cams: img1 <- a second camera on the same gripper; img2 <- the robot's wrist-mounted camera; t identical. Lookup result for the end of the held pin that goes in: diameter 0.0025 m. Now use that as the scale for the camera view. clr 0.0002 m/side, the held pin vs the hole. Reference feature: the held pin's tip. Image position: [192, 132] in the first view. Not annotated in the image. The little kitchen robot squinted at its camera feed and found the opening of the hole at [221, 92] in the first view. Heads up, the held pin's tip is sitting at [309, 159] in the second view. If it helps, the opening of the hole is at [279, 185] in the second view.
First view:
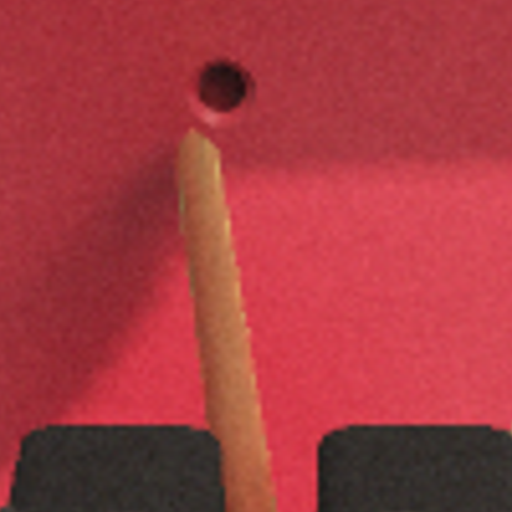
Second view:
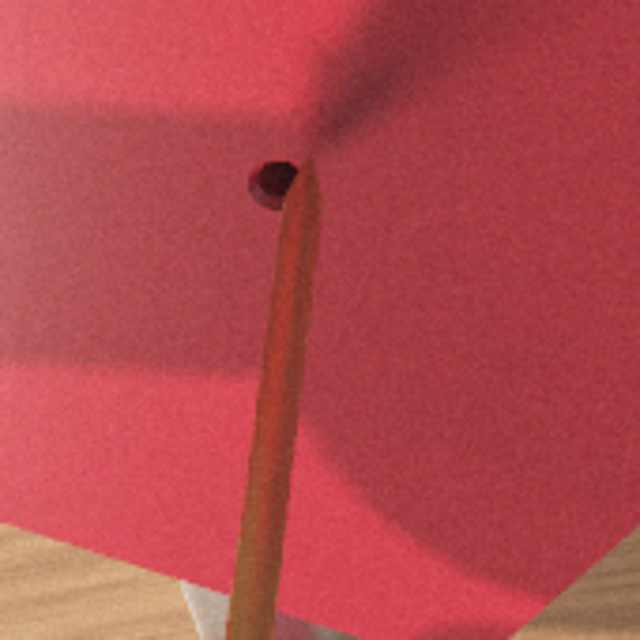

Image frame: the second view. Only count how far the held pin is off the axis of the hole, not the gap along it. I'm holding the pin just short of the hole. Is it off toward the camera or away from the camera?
It's off toward the camera.

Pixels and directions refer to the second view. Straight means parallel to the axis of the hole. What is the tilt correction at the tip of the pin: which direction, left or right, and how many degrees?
Left, 2°

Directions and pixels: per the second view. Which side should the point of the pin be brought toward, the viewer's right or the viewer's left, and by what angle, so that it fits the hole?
The viewer's left, 2°

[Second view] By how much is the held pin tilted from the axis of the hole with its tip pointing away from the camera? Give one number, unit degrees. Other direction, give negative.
-1

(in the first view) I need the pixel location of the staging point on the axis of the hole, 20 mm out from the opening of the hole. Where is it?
[236, 252]

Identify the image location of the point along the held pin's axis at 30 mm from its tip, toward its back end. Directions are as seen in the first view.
[228, 385]

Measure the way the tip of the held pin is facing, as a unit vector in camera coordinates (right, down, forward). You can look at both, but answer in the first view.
[-0.12, -0.57, 0.82]

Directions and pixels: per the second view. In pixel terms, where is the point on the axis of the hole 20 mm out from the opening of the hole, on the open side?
[256, 426]

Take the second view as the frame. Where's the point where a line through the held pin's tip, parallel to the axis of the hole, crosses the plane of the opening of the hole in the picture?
[309, 157]

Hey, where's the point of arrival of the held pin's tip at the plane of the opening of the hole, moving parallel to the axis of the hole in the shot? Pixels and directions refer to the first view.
[192, 131]

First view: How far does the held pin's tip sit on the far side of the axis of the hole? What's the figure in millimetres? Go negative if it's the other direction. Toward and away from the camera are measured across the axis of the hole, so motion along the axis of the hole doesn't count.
2

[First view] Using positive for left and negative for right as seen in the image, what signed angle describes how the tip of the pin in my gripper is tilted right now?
2°

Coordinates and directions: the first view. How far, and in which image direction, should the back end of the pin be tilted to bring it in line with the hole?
2° to the left
